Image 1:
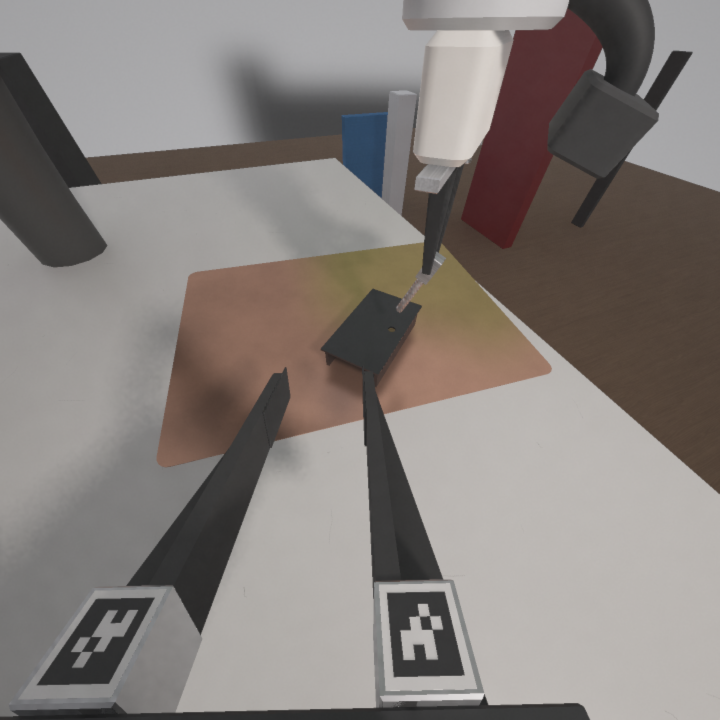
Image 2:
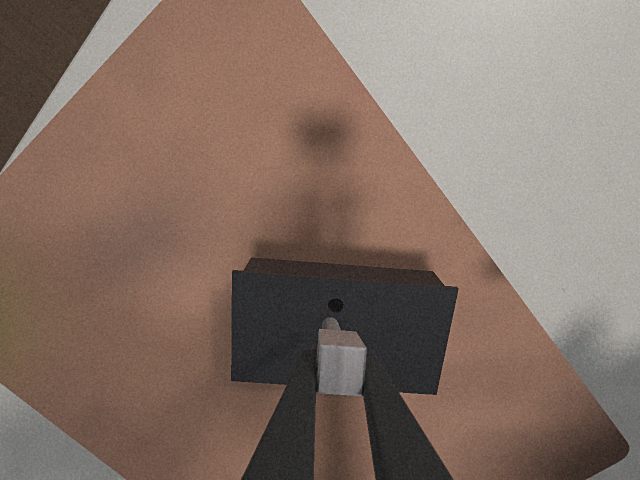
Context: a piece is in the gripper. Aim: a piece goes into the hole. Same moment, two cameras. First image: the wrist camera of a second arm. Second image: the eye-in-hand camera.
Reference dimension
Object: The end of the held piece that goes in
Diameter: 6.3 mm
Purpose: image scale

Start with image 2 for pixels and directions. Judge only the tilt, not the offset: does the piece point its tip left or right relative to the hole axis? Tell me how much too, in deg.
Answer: Left, 2°
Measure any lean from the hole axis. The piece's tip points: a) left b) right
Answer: a
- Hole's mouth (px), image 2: (335, 305)
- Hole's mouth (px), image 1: (391, 329)
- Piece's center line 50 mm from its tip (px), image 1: (430, 267)
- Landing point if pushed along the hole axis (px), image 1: (395, 328)
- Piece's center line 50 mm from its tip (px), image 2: (338, 358)
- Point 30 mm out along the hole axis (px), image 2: (338, 343)
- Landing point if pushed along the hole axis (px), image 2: (329, 299)
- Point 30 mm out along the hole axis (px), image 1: (395, 303)
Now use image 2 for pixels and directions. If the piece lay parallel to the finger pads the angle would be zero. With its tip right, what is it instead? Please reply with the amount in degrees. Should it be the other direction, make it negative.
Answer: -1
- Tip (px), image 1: (399, 309)
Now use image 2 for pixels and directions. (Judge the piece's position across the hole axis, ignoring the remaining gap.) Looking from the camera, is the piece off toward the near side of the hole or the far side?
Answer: Near side
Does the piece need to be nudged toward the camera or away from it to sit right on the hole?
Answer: Away from it
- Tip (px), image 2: (330, 325)
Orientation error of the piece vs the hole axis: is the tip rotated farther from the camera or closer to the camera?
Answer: Farther
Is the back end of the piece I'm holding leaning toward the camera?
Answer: Yes.
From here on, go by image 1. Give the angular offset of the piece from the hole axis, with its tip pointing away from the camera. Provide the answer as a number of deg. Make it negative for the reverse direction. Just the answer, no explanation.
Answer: 6
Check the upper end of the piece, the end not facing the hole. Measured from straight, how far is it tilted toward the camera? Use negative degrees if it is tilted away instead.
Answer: 6°
